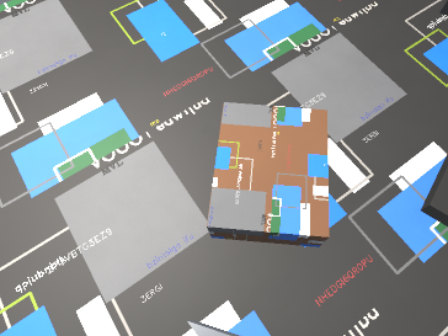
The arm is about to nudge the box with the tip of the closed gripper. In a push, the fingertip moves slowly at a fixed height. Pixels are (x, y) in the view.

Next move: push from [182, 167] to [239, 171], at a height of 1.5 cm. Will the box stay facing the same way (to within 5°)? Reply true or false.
true
